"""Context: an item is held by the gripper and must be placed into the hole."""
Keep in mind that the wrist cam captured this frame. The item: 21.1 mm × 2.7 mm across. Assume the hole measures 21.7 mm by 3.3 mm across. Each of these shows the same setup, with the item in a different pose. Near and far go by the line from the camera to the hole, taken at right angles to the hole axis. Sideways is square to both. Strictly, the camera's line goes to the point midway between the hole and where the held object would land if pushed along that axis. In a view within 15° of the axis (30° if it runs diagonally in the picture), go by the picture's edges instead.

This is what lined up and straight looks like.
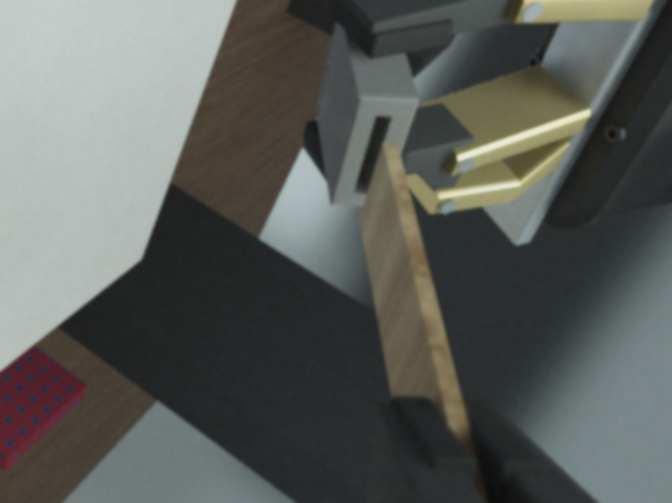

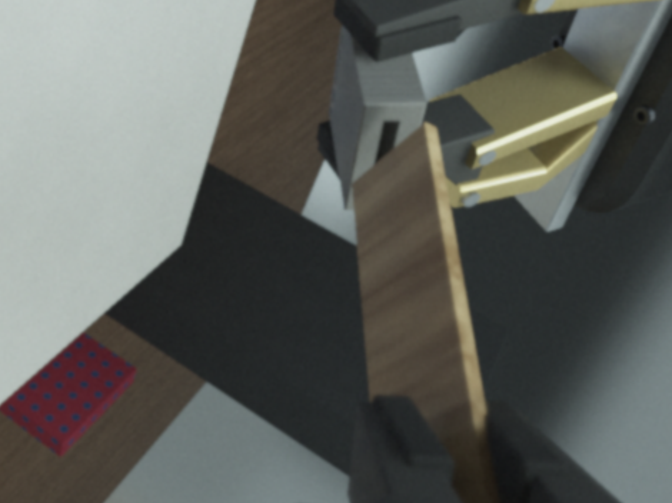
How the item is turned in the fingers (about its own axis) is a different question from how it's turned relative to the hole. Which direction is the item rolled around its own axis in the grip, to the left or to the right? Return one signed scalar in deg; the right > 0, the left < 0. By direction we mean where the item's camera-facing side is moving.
25
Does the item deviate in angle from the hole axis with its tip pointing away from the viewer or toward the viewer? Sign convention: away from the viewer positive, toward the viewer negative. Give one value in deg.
-5
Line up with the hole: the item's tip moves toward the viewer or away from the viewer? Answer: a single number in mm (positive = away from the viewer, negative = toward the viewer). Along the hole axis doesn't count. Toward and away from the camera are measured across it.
6
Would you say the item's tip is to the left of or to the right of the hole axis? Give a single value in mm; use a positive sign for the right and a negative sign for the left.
2
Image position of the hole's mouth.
(382, 161)

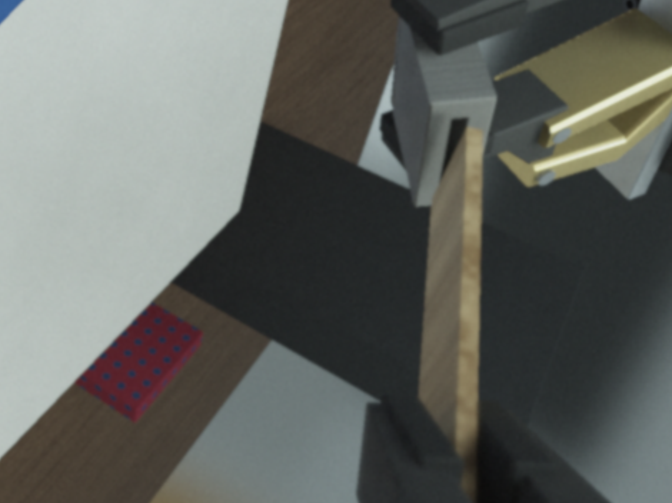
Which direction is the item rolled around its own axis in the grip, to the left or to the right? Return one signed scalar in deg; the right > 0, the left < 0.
0
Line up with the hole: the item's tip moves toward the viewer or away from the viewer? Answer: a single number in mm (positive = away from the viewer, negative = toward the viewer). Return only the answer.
2
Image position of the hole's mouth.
(452, 157)

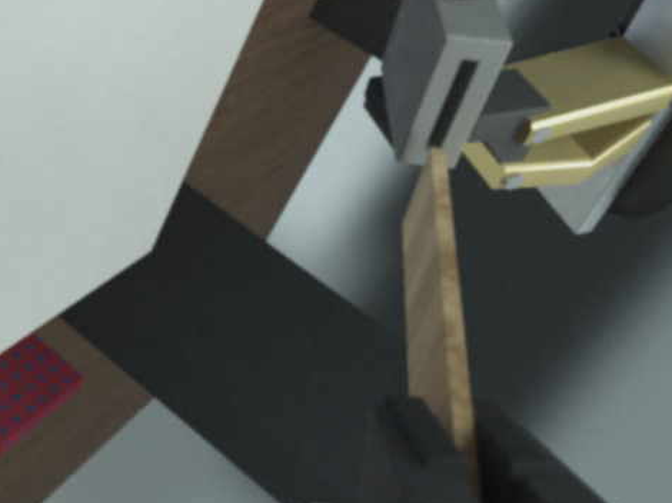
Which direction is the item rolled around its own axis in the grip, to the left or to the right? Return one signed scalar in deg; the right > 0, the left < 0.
0
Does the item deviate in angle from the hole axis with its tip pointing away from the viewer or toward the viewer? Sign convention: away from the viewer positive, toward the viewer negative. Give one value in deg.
2
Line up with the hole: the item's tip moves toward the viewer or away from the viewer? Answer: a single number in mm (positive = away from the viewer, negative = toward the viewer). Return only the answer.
-15
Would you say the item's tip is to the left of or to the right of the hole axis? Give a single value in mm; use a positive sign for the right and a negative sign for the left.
-8
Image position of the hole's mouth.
(450, 108)
